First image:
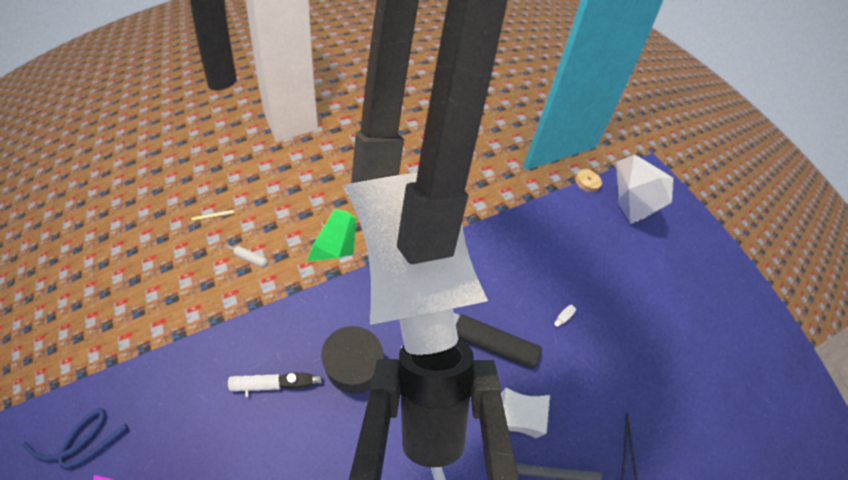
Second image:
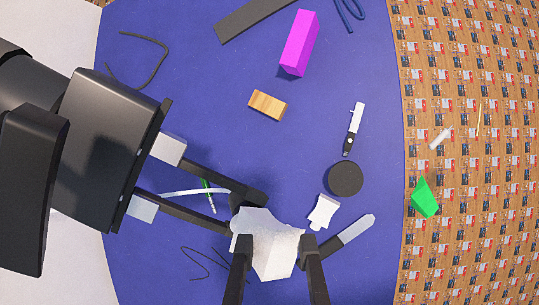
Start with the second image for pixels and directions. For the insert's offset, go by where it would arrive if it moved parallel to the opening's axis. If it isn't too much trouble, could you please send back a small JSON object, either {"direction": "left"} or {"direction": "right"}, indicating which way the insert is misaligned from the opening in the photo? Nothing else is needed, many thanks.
{"direction": "left"}
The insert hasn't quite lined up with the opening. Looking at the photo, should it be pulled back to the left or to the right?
It should be pulled back to the right.
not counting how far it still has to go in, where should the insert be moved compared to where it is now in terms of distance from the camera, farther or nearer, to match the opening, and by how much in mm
farther, 11.6 mm
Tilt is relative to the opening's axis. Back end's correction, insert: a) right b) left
b
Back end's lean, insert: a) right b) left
a
